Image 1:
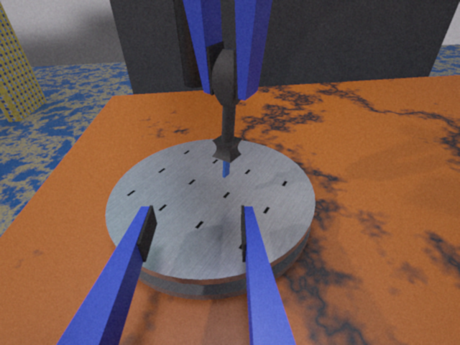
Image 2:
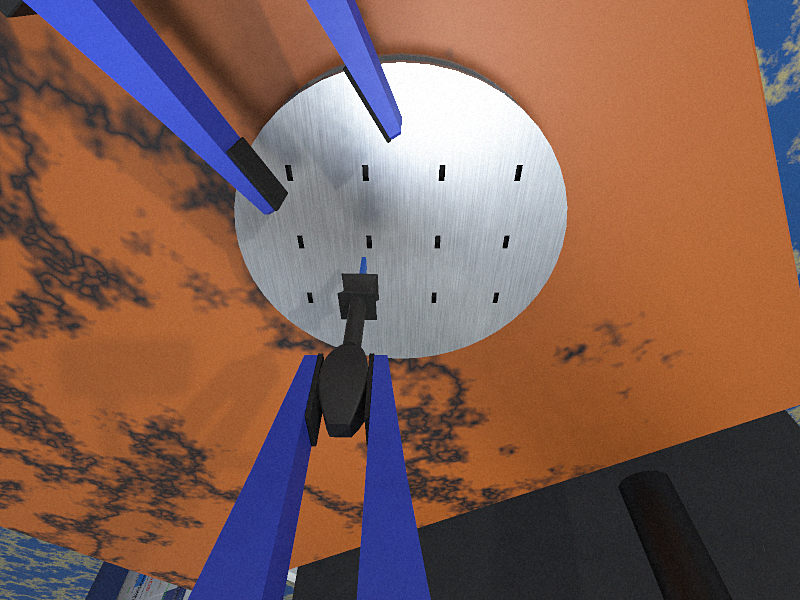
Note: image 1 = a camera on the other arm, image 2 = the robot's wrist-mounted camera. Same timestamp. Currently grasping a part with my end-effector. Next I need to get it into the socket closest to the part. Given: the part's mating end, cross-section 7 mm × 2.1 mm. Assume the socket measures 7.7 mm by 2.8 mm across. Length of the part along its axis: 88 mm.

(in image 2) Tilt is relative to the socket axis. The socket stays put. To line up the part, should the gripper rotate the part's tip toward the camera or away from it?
Rotate the tip 5.9° away from the camera.
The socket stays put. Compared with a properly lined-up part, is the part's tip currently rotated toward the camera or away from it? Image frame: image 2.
The tip is rotated 5.9° toward the camera.
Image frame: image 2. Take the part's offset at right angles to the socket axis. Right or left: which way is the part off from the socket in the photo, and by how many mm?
Left, 1 mm
